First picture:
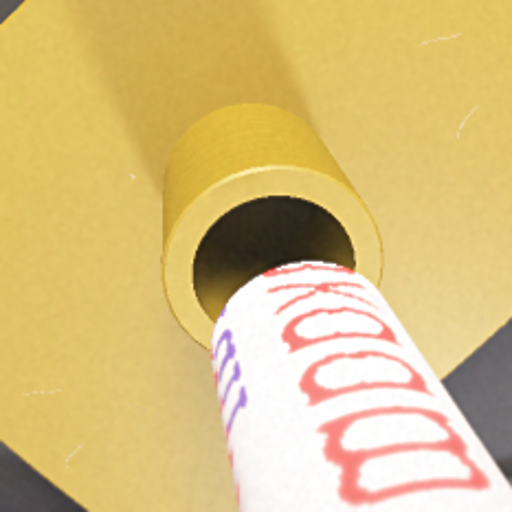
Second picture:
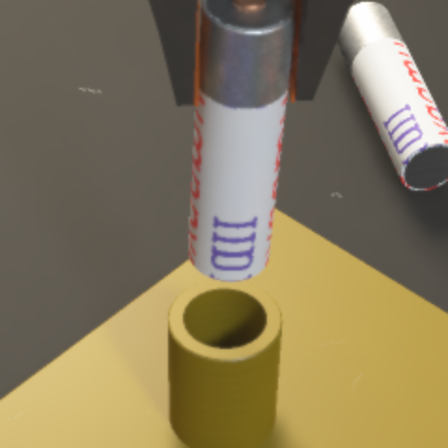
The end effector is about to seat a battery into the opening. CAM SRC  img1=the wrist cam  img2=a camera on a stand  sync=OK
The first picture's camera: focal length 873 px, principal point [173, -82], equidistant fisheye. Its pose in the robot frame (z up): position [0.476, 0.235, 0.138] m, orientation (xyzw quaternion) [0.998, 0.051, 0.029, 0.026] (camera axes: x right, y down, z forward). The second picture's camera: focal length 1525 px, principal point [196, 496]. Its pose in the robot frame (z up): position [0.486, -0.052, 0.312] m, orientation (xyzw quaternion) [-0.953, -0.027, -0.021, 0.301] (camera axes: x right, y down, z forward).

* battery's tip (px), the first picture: [302, 343]
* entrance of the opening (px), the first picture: [274, 271]
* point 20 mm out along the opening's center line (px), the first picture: [297, 349]
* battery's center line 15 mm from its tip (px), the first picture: [334, 422]
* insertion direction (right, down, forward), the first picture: [-0.01, 0.00, 1.00]
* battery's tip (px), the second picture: [228, 254]
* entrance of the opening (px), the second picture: [224, 318]
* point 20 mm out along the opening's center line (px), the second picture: [226, 255]
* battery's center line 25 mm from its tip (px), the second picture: [235, 167]
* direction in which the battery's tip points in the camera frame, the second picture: [-0.04, 0.62, 0.79]
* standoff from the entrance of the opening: 19.8 mm
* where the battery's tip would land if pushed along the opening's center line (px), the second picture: [226, 316]
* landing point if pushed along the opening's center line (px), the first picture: [278, 267]

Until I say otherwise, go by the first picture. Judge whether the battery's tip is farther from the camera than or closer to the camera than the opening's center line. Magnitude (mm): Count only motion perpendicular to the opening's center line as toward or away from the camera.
0.4 mm closer

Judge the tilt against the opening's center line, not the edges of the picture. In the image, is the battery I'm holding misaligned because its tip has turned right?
No
